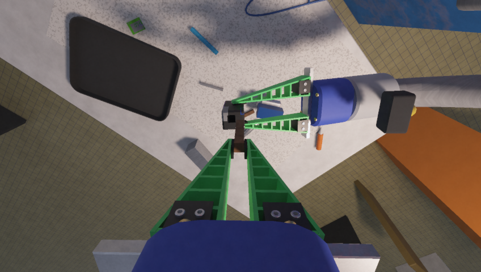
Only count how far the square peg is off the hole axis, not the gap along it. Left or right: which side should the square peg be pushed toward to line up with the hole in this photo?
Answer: left

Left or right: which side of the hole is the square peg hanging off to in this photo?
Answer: right

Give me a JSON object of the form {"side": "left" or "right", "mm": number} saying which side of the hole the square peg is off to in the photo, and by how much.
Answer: {"side": "right", "mm": 11}
